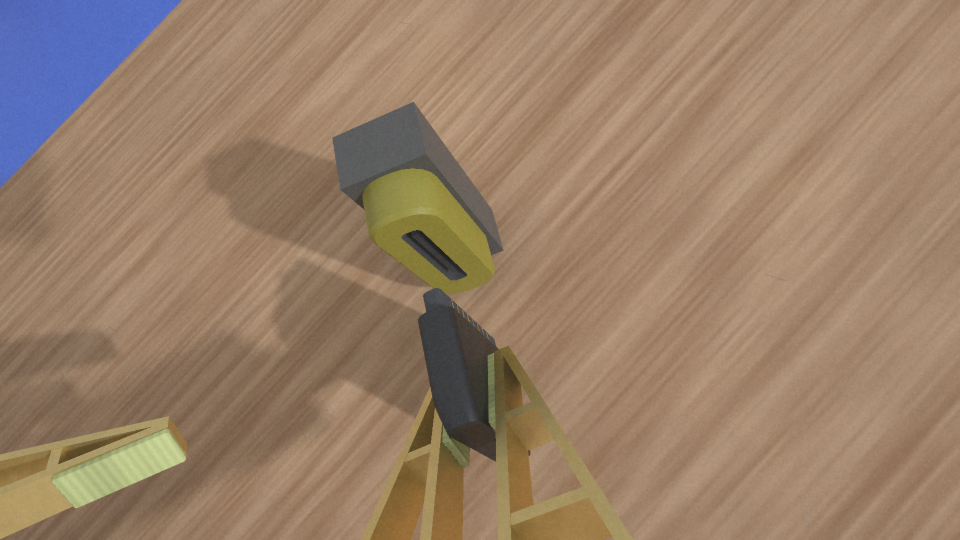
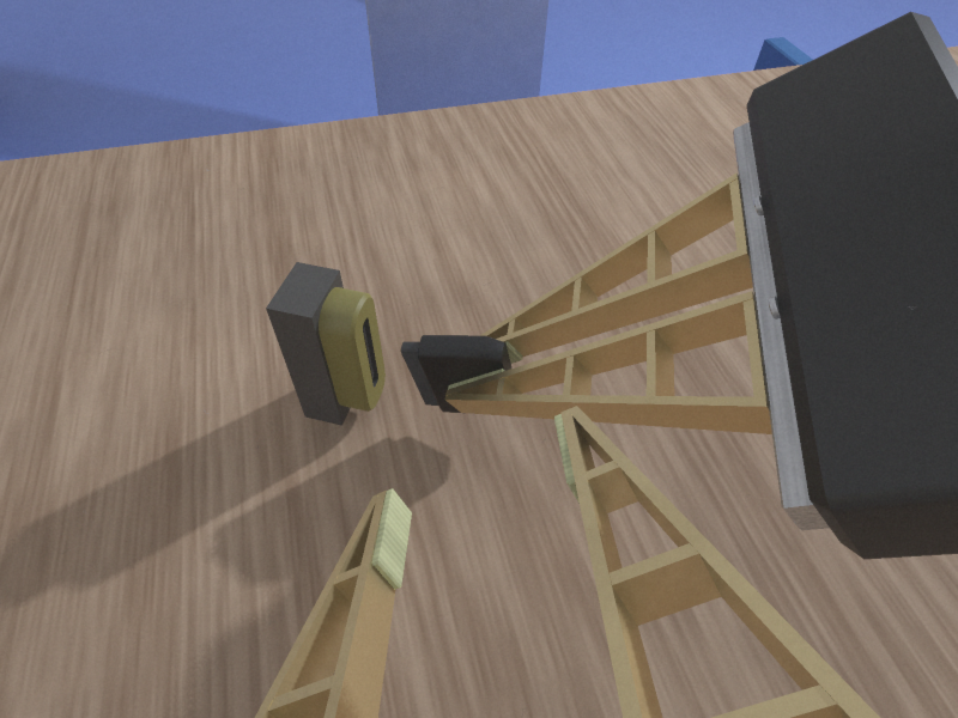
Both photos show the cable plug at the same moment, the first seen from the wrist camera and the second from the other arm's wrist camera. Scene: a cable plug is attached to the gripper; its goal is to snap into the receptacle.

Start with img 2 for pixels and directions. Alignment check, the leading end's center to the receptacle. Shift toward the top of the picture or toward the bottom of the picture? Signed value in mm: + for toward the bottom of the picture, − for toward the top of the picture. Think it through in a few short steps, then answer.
Leading end at x=415, y=375, receptacle at x=371, y=354
Gap along the axis ≈ 15.0 mm
Pushed straight in, it lands at x=373, y=366
Its miss has a component of 10.8 px toward the bottom of the picture
Scale that way ≈ 2.92 px/mm
Offset = 10.8 / 2.92 = 3.7 mm
Answer: -3.7

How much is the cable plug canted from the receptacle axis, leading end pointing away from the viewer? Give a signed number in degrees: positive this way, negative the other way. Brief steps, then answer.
If it were straight, the cable plug would be seen about 76° from end-on
It's seen about 70° from end-on
Its back end leans 76 - 70 = 6° toward the viewer, so its leading end points away from the viewer
Answer: 6

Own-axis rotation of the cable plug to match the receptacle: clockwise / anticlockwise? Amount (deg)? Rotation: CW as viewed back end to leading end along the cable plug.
Clockwise, 4°

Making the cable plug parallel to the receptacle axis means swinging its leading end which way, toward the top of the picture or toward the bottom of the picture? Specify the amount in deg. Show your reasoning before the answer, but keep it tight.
Leading end at x=415, y=375
20 mm back along its center line: x=471, y=376
If it were straight, that would be at x=471, y=387
The difference has a component of 10.3 px toward the top of the picture
At about 2.97 px/mm, that's 10.3 / 2.97 = 3.5 mm
Its back end leans asin(3.5 / 20) = 10° that way, so its leading end points toward the bottom of the picture
Answer: Up, 10°

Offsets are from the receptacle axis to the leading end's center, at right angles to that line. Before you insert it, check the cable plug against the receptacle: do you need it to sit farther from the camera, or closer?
Closer

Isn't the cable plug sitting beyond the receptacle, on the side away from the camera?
Yes
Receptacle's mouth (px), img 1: x=437, y=257
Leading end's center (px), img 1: x=461, y=318
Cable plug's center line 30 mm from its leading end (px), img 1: x=488, y=430
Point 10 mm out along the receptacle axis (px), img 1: x=445, y=293
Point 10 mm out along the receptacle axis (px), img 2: x=399, y=360
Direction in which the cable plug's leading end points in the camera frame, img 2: [-0.97, -0.02, 0.25]
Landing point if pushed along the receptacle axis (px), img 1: x=449, y=266
